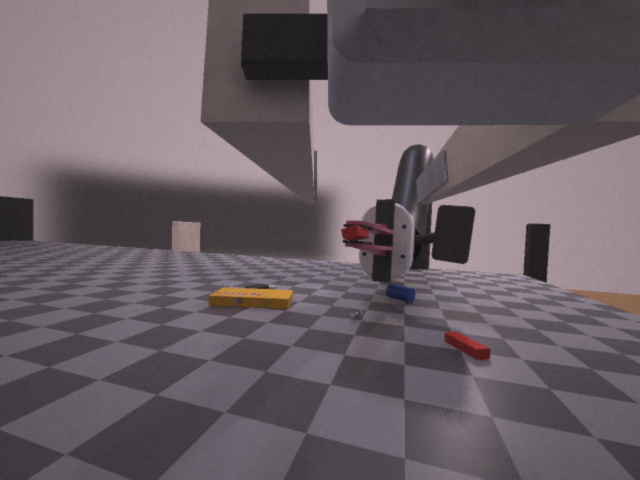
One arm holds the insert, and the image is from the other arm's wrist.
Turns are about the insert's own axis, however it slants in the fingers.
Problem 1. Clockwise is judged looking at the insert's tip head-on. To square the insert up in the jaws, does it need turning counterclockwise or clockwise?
Clockwise
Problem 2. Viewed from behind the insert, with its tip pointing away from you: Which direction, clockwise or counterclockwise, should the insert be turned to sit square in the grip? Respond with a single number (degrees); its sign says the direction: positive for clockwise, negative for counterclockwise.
-17
